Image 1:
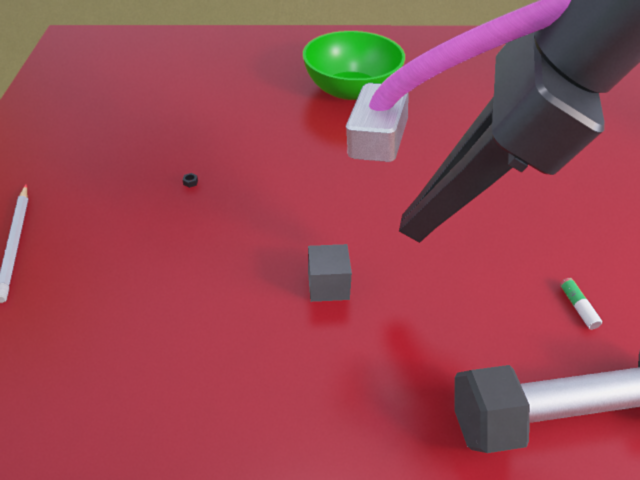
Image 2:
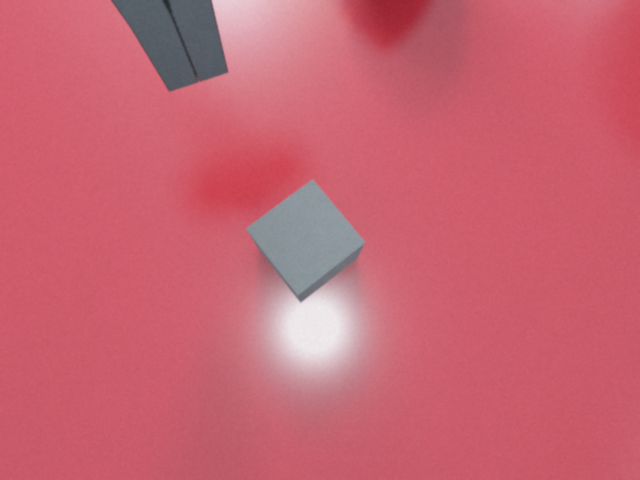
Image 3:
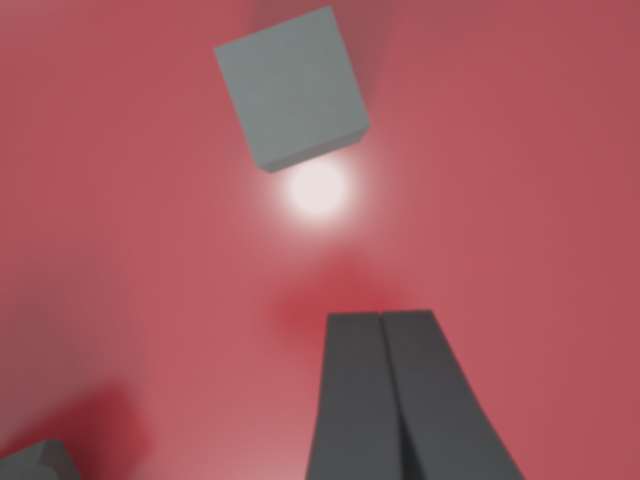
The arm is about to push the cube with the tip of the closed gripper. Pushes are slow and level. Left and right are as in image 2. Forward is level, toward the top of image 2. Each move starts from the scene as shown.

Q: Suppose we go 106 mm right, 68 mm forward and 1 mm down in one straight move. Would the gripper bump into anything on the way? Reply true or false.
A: false

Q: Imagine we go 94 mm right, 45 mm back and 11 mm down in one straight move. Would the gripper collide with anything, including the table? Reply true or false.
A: false

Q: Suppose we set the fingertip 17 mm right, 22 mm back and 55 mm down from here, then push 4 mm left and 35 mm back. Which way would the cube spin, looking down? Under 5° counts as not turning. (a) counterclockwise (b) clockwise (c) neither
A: a

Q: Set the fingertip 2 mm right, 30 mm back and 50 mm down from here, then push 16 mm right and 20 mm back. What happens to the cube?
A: It slides, and turns counterclockwise by about 25° (seen from above).

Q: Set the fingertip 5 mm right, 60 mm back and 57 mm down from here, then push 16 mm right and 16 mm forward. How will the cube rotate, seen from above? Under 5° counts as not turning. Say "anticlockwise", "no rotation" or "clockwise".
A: clockwise

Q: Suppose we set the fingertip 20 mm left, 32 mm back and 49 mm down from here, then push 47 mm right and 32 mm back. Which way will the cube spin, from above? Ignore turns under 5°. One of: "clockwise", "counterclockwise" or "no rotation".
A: counterclockwise
